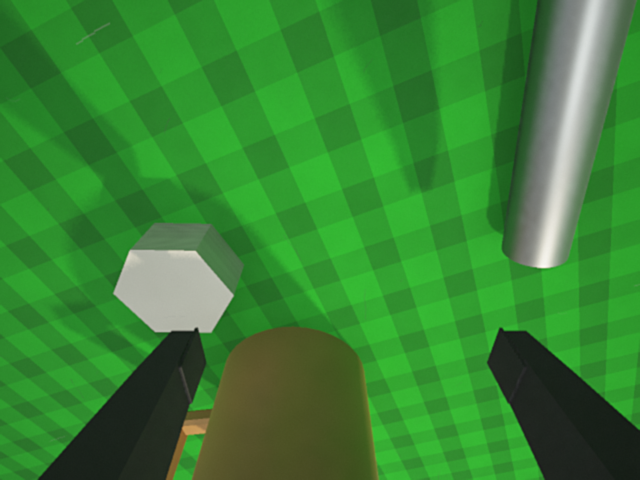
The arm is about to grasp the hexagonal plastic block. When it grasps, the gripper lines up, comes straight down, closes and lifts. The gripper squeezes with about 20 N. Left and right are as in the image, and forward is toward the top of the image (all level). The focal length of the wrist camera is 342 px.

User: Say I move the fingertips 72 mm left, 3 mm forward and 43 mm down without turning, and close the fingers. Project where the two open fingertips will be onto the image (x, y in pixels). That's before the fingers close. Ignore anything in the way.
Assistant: (72, 268) and (297, 268)

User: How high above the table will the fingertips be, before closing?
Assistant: 7 mm

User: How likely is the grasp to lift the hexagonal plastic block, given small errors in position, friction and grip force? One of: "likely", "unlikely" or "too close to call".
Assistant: likely

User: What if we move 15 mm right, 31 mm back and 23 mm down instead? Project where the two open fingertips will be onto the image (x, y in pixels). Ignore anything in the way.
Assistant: (262, 354) and (487, 354)

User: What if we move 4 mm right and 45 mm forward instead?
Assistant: (189, 236) and (544, 236)
